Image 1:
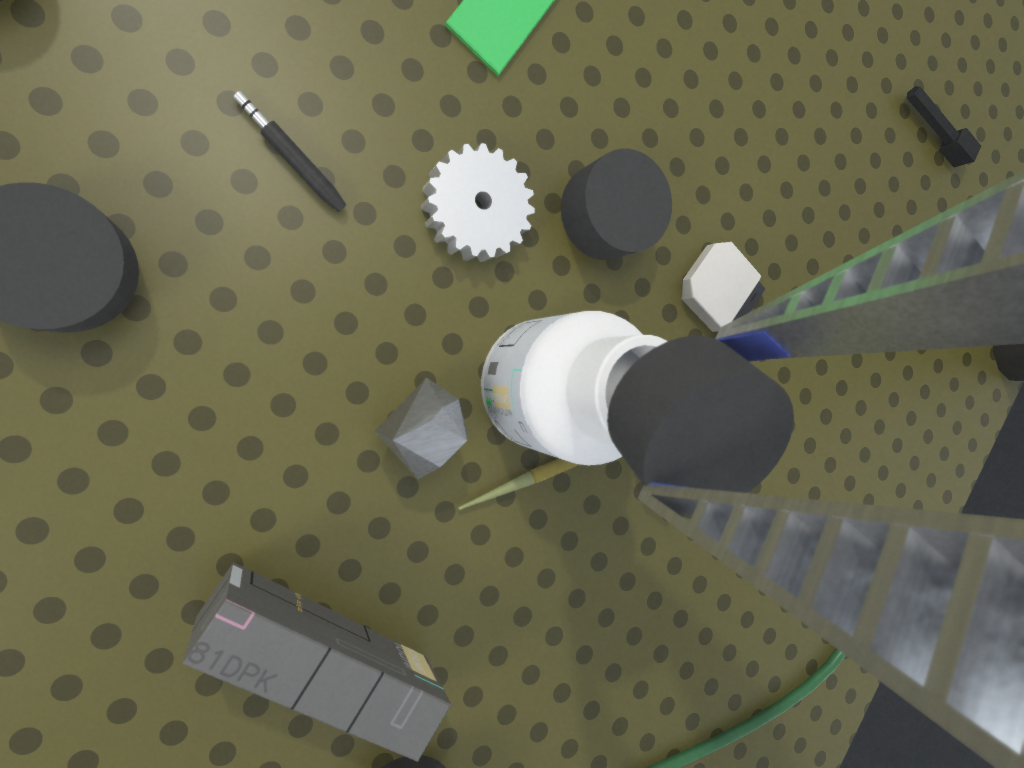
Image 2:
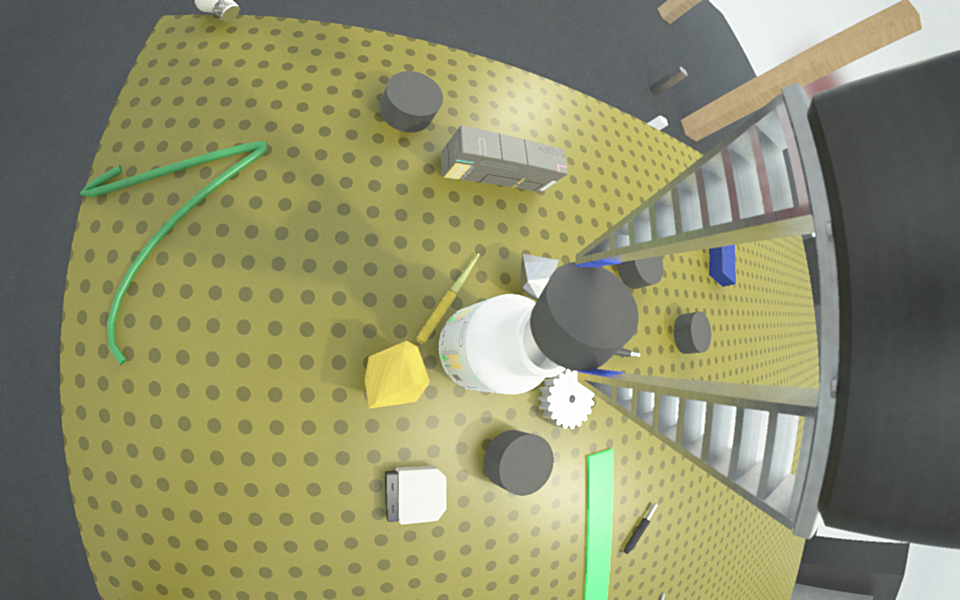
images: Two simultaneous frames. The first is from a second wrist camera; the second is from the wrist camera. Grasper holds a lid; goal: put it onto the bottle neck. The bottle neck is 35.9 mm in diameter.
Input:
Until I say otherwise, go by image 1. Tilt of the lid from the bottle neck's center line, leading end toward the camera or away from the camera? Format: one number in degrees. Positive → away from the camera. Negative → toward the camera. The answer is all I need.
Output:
+1.6
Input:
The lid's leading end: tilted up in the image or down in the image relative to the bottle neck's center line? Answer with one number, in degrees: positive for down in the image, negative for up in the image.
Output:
-27.0
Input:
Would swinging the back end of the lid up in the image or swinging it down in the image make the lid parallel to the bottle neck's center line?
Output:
up
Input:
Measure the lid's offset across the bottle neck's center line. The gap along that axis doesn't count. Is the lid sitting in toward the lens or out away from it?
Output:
in
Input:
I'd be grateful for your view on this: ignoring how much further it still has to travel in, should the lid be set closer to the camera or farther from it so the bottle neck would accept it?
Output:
farther
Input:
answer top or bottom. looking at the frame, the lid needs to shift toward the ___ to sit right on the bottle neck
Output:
top
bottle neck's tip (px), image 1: (646, 392)
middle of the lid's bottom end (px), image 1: (675, 403)
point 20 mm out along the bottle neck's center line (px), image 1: (688, 396)
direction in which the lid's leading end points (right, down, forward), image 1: [-0.27, -0.48, 0.83]
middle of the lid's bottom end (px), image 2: (573, 329)
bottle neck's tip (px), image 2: (548, 339)
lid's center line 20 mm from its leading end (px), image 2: (592, 304)
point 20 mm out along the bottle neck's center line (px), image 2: (575, 336)
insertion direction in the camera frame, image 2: [-0.42, 0.17, 0.89]
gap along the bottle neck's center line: 18.0 mm
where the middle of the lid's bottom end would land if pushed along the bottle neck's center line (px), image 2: (549, 332)
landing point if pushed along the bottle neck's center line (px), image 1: (638, 399)
